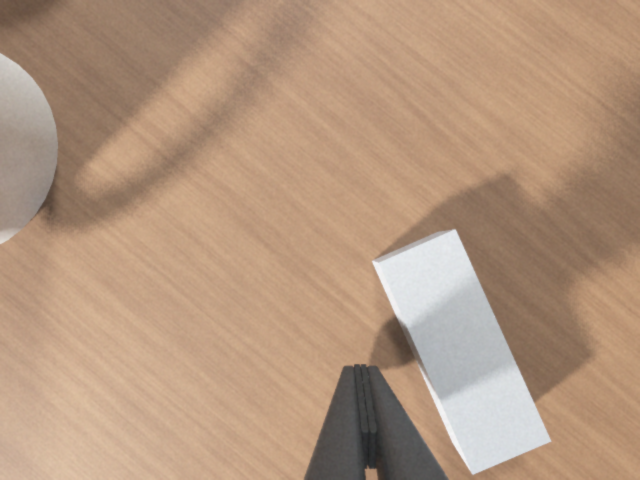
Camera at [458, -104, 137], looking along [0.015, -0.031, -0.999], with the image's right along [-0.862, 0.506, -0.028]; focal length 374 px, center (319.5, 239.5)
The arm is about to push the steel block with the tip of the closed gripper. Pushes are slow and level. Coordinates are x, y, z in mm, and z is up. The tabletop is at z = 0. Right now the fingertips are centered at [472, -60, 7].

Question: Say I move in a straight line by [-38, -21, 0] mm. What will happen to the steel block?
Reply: It slides, and turns clockwise by about 30° (seen from above).
